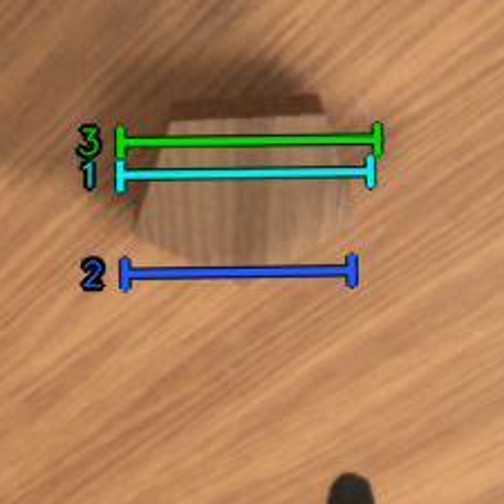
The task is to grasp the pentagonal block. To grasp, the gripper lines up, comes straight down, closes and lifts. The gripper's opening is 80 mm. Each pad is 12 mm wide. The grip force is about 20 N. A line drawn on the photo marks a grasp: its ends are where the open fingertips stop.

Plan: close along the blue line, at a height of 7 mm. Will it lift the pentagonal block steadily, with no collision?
No
